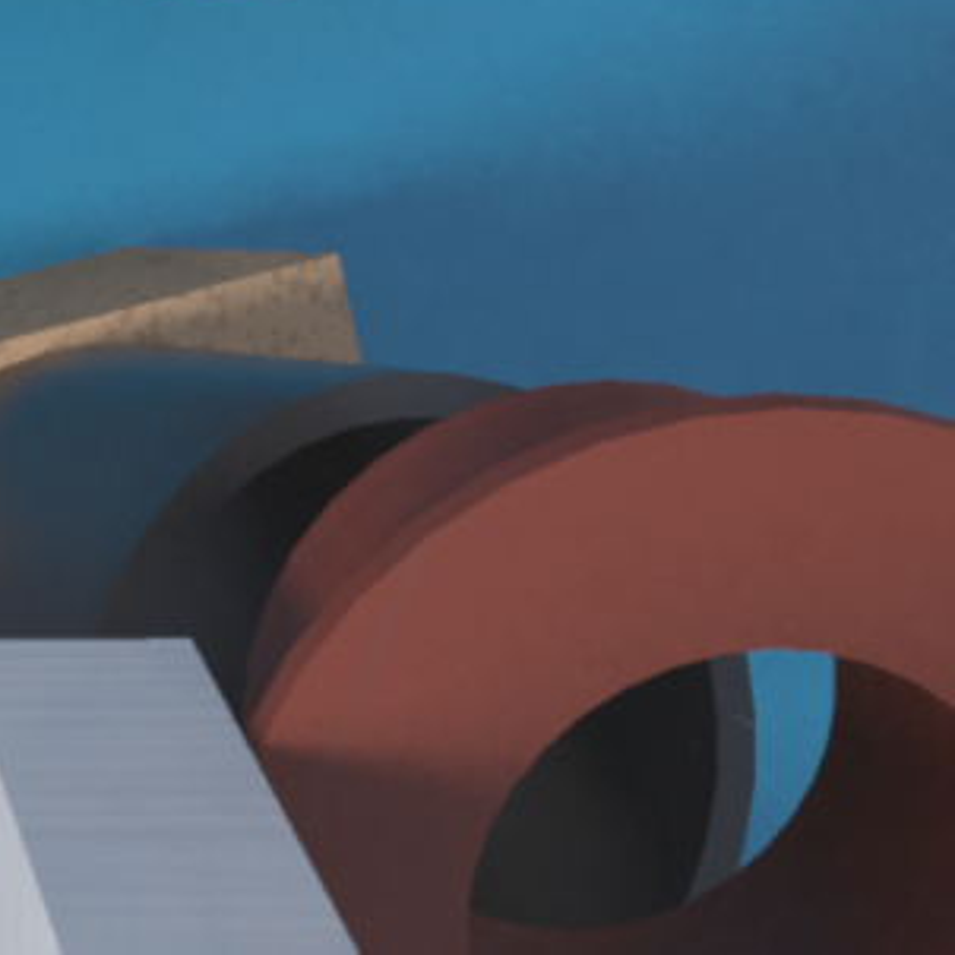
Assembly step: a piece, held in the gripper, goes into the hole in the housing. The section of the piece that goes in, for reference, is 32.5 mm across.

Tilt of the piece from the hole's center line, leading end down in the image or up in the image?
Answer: Up
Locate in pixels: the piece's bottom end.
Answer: (585, 704)
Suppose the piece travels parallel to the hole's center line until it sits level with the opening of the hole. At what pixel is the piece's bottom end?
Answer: (419, 661)
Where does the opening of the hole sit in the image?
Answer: (424, 755)
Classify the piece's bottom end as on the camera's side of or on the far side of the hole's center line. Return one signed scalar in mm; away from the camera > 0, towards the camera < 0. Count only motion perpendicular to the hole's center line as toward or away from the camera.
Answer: -2
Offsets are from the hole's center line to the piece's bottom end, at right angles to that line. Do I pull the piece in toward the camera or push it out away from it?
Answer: Push it out away from the camera, 2 mm.
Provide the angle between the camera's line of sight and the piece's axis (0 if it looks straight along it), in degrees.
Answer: 29.8°
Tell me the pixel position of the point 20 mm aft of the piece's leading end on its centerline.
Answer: (744, 904)
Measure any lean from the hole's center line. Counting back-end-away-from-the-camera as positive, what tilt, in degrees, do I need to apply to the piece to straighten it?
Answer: 10.1 degrees
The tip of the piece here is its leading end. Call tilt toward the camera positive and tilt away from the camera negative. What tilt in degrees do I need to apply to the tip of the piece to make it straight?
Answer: +10.1°
